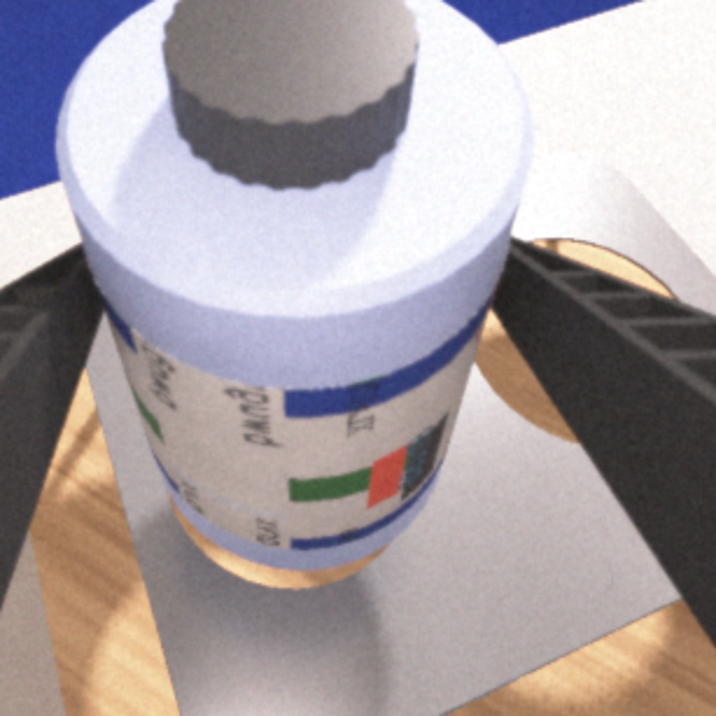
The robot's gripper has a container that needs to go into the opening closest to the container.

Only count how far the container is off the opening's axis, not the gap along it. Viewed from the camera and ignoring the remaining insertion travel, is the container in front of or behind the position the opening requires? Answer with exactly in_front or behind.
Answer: in_front

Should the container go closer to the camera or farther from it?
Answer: Farther

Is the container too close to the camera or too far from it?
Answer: Too close

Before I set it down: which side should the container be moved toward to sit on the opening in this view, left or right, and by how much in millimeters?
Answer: Left, 1.2 millimeters

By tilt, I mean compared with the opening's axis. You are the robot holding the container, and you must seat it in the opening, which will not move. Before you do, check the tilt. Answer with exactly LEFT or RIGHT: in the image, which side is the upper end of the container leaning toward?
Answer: LEFT

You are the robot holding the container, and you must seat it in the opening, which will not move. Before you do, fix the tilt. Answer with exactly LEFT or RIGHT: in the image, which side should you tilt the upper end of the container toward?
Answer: RIGHT

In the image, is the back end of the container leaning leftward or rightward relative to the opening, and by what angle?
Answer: Leftward, 2°
